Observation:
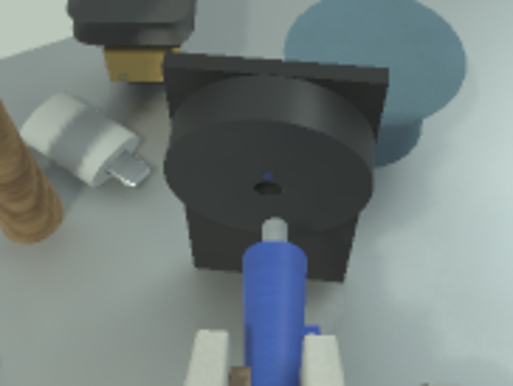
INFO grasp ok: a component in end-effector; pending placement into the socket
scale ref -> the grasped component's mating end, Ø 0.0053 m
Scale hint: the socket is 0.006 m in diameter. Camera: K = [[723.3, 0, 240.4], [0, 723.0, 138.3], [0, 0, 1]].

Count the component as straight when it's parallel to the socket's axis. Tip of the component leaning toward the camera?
No

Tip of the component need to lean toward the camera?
Yes

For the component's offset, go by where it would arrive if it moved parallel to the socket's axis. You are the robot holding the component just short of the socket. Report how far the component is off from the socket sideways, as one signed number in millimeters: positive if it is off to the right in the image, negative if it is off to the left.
+2 mm

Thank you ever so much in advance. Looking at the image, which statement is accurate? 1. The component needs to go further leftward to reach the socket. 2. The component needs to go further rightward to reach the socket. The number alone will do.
1

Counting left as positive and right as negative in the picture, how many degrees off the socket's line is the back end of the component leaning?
-4°

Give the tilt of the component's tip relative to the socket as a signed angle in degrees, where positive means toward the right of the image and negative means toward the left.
-4°
